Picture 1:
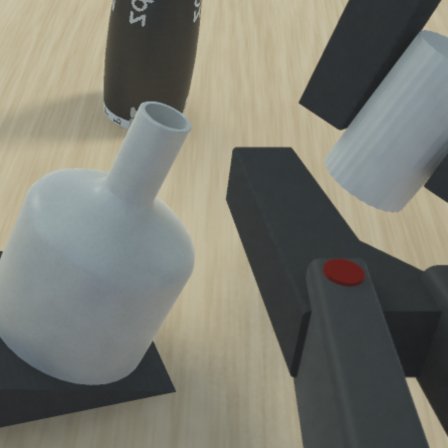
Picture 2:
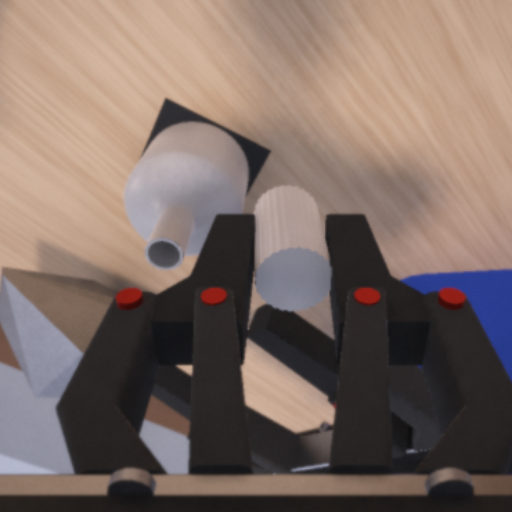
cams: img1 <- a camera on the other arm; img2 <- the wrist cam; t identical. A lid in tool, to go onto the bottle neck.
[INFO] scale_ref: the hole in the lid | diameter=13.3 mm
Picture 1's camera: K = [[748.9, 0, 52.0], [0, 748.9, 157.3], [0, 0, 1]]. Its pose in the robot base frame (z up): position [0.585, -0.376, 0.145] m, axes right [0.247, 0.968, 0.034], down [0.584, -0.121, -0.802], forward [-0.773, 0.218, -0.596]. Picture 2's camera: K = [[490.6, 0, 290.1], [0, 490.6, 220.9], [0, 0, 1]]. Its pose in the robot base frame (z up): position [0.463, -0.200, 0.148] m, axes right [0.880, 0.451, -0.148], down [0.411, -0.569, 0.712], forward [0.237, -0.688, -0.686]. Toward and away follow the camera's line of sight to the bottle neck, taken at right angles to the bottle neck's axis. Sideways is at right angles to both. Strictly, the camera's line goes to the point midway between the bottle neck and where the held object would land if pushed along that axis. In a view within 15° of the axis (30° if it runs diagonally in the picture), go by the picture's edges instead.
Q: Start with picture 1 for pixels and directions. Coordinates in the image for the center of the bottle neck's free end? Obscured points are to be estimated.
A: (166, 116)

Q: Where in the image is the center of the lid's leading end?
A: (363, 182)

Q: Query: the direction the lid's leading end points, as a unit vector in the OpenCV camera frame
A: [-0.38, 0.76, 0.53]

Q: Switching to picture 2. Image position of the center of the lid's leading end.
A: (286, 213)

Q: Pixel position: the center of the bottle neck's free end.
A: (164, 254)

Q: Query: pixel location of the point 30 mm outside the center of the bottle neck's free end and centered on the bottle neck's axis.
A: (135, 325)

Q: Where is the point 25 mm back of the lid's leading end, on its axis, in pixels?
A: (293, 269)

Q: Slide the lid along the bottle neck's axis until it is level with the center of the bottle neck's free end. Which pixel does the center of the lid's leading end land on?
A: (286, 203)

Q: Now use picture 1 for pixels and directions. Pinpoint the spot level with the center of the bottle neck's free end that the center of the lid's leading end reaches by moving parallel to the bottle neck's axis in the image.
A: (347, 206)

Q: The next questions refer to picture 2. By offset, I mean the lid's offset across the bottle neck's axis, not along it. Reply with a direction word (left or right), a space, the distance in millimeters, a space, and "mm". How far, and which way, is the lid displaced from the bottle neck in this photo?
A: right 30 mm

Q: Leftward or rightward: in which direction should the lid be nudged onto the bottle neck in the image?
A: Leftward

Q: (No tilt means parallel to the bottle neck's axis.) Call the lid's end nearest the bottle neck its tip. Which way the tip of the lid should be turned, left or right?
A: It should be turned to the right.

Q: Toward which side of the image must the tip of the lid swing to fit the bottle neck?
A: Right

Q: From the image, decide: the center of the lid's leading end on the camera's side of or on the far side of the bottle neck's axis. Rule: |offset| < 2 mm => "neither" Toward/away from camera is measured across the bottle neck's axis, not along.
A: camera's side

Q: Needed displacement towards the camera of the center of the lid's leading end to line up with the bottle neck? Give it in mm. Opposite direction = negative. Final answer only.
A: -25
